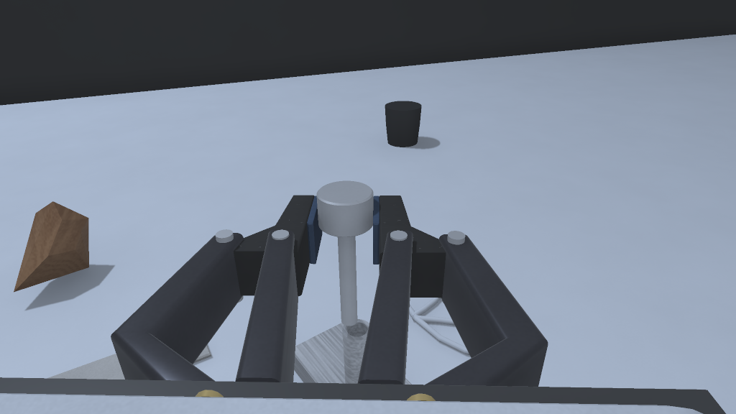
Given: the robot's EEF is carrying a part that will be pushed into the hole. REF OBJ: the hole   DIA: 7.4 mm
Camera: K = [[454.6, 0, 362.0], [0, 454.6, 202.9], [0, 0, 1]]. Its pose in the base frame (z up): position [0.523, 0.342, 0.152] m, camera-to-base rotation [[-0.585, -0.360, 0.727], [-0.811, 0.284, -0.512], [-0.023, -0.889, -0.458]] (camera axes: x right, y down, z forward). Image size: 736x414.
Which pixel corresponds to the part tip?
(349, 322)

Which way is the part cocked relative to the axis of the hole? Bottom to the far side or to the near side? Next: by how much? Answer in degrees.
Near side, 1°

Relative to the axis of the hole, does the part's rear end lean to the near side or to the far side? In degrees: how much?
Far side, 1°

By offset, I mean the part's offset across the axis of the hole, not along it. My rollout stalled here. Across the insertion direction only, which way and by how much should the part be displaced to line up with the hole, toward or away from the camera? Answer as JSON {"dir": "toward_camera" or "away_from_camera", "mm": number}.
{"dir": "toward_camera", "mm": 2}

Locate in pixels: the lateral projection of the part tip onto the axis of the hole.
(357, 324)

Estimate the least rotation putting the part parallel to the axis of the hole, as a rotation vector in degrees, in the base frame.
[-1, 0, 0]

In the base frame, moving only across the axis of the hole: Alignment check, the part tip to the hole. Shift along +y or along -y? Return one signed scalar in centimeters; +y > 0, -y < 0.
-0.1

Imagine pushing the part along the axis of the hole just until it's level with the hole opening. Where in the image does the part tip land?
(349, 326)

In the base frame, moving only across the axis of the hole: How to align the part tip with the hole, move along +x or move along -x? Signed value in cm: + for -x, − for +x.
0.3

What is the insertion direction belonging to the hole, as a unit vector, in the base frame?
[0.00, 0.00, -1.00]

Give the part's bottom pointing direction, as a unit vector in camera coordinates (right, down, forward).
[0.01, 0.90, 0.44]

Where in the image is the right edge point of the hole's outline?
(367, 328)

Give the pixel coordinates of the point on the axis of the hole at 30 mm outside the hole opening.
(354, 259)

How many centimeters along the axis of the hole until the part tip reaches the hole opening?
0.2 cm

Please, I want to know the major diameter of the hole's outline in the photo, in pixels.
21 px

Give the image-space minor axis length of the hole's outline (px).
14 px

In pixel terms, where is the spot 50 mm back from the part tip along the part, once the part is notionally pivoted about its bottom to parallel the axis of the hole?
(343, 197)

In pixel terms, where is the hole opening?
(357, 329)

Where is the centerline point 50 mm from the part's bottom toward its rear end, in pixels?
(345, 196)
